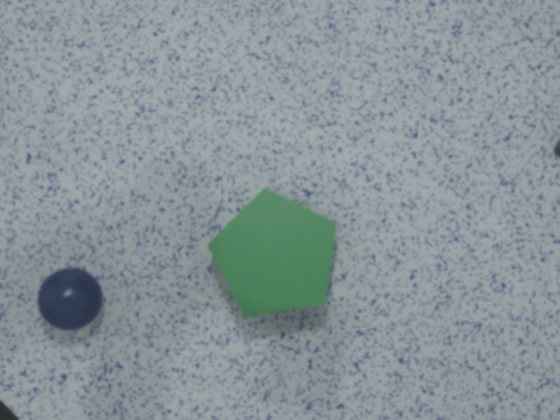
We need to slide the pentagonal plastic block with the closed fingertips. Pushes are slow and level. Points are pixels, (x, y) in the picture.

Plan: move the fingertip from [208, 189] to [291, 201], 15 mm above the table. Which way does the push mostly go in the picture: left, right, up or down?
right

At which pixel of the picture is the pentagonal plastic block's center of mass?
[275, 256]

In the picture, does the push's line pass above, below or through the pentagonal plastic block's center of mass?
Above it

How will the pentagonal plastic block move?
It slides, and turns clockwise by about 35° (seen from above).
